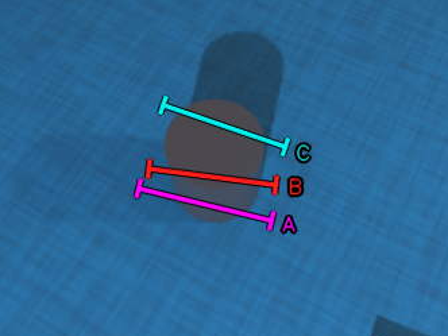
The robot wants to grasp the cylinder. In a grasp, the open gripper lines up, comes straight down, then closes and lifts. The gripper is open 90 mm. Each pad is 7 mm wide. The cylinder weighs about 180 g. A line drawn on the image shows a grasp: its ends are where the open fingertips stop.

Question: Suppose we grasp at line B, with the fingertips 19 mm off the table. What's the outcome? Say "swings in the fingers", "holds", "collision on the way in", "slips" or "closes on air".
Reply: holds
